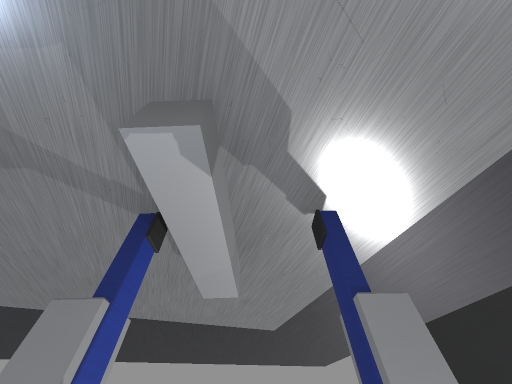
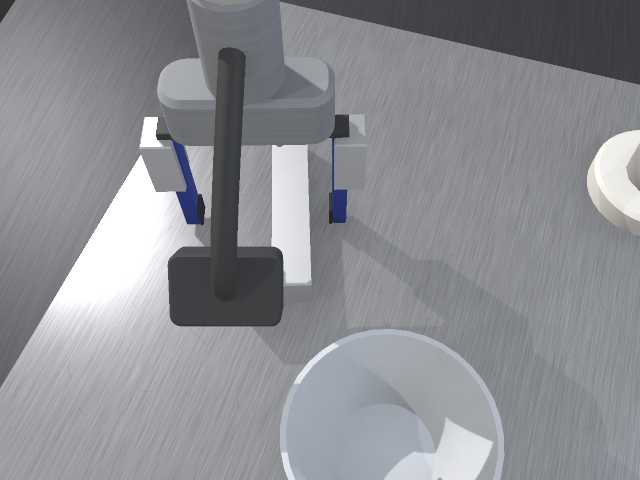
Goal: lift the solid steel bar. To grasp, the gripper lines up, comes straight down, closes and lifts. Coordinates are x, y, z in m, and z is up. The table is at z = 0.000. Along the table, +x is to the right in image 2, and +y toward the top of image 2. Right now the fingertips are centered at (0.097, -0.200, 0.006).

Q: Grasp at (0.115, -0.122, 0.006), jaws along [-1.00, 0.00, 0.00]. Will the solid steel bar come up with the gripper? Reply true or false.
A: false
